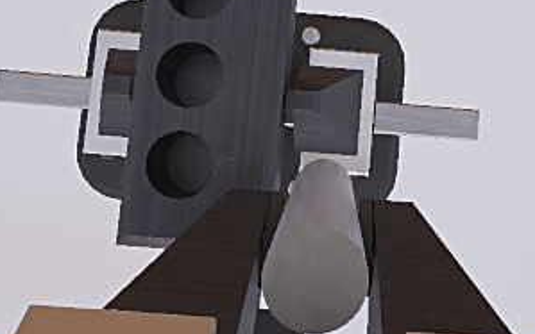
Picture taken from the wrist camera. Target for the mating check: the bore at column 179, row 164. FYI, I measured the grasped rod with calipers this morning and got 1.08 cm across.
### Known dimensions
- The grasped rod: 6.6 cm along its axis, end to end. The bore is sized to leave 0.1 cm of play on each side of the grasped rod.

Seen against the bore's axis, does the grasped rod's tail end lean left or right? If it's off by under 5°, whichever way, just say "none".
none

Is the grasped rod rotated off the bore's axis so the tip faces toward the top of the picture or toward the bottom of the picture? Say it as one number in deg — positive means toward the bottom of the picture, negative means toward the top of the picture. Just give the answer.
-4.7

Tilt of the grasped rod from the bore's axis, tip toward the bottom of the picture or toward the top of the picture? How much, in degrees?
up, 4.7°

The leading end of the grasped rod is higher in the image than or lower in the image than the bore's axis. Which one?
lower

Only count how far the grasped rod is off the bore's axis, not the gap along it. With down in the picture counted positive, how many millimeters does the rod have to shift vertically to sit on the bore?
-4.3 mm

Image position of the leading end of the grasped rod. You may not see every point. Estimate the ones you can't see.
(323, 187)

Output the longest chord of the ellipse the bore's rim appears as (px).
69 px

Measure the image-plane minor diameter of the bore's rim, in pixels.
67 px

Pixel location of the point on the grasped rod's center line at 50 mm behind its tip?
(318, 245)

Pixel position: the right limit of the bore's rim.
(214, 164)

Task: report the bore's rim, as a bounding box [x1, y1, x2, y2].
[145, 130, 214, 199]

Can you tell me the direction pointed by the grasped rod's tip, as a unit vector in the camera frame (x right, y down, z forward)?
[-0.04, 0.03, 1.00]

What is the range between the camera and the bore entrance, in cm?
14.9 cm

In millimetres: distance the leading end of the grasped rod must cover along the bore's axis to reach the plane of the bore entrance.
Hard to tell when looking along the axis: roughly 0 to 5 mm. A side view would help.

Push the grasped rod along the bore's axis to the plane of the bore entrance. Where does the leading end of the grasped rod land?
(323, 187)

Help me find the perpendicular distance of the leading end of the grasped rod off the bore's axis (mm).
27.5 mm
